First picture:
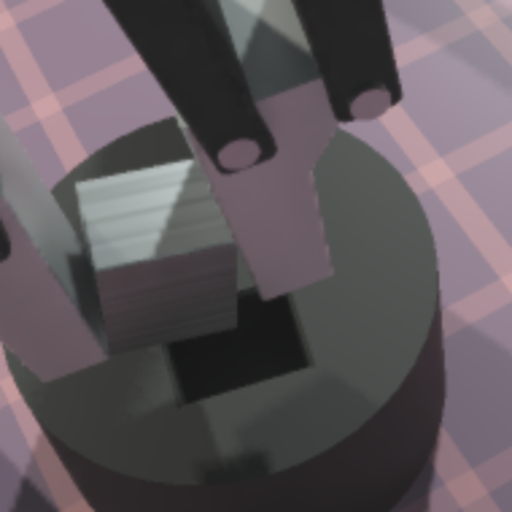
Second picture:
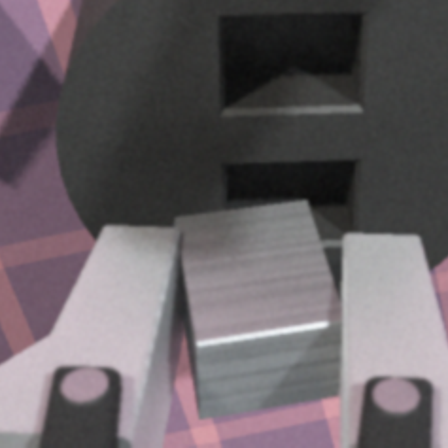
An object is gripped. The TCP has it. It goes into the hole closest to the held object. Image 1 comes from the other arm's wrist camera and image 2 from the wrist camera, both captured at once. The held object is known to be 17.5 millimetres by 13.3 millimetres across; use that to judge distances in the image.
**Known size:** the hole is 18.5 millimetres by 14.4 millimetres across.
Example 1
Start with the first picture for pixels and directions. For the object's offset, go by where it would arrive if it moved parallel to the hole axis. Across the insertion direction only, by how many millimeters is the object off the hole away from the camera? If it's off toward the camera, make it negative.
+2.9 mm

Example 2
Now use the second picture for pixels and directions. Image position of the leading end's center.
(241, 245)

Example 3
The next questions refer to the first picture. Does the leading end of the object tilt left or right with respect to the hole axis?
left

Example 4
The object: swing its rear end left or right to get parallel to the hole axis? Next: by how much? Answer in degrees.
left, 7.9 degrees

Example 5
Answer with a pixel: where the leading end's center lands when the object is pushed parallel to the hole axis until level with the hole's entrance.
(178, 342)

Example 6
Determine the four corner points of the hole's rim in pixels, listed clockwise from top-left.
(159, 319), (282, 281), (310, 364), (181, 403)

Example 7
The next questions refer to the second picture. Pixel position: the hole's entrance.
(291, 206)

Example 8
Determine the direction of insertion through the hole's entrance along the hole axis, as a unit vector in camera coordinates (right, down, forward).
[-0.08, -0.45, 0.89]

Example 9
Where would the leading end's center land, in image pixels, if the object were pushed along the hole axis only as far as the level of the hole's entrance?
(239, 193)

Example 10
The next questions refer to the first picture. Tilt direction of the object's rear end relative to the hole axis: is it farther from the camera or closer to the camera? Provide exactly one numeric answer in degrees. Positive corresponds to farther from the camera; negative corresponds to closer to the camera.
-4.5

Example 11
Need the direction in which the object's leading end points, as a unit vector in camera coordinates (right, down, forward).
[-0.08, 0.56, 0.83]

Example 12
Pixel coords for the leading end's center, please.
(162, 300)

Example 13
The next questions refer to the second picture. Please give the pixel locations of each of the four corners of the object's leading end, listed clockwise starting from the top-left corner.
(174, 216), (306, 199), (303, 271), (177, 289)

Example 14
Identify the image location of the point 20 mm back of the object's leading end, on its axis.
(269, 363)

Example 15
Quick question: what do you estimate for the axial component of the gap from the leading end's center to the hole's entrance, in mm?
11.1 mm

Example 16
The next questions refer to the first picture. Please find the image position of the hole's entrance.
(233, 341)

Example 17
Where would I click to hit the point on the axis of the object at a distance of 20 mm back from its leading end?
(155, 216)

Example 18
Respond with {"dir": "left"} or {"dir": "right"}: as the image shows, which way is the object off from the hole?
{"dir": "left"}

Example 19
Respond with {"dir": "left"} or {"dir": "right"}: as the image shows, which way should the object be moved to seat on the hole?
{"dir": "right"}
